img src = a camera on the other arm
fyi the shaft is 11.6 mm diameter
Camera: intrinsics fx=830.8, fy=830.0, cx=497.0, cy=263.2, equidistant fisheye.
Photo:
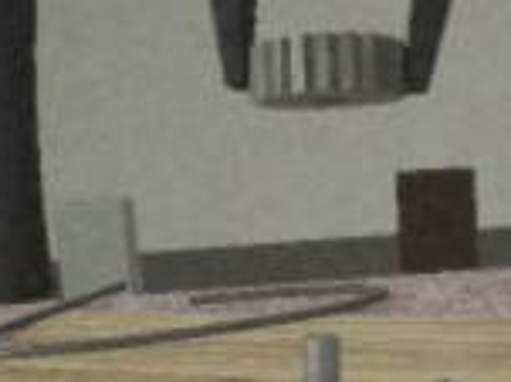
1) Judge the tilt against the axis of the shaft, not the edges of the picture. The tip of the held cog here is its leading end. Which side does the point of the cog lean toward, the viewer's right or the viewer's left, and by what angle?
The viewer's right, 4.2°

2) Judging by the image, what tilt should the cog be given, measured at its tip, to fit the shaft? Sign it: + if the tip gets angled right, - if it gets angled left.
-4.2°
